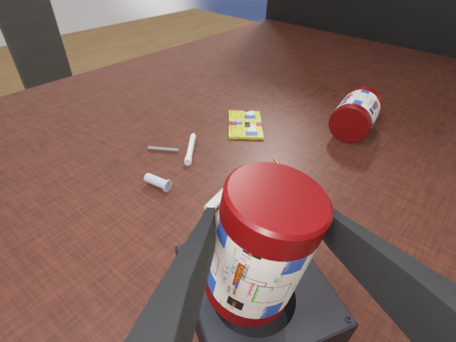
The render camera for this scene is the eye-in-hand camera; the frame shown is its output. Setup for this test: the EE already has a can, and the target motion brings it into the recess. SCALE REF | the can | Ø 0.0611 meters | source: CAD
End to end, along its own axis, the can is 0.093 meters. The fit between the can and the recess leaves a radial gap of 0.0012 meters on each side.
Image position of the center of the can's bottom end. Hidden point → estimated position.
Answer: (245, 286)
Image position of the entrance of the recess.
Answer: (253, 293)
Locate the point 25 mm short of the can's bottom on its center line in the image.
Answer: (252, 266)
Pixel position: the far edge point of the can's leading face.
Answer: (250, 255)
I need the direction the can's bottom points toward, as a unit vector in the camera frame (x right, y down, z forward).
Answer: [-0.16, 0.77, 0.62]
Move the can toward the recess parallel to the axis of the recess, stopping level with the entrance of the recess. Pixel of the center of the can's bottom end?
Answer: (244, 294)
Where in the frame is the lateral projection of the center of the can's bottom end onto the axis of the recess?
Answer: (255, 286)
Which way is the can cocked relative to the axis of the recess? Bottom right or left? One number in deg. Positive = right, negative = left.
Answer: -7
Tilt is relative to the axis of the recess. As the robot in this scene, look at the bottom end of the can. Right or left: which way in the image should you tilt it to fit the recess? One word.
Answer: right
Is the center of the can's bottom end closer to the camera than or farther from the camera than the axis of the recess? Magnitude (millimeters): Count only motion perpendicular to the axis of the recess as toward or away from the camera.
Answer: 1.6 mm closer
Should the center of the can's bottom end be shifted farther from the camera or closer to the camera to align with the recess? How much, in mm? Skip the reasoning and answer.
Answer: 1.6 mm farther
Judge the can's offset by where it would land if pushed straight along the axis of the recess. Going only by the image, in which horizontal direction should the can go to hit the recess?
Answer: Rightward
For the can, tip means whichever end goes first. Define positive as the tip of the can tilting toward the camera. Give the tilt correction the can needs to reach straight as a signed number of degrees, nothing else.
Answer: -2
